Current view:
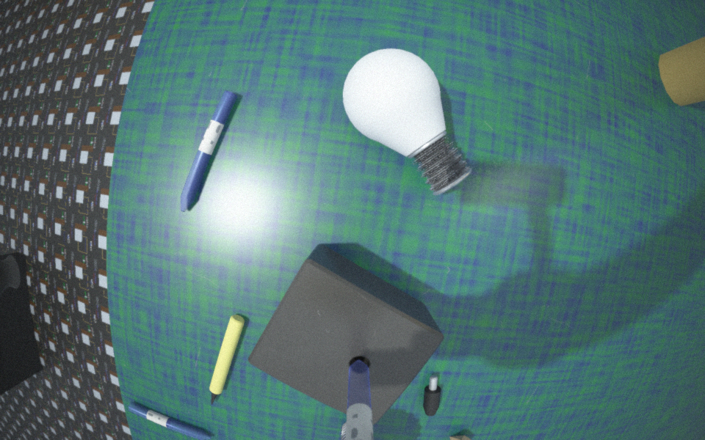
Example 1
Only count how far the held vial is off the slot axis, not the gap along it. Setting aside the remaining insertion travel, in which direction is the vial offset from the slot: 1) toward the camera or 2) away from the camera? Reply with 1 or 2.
1
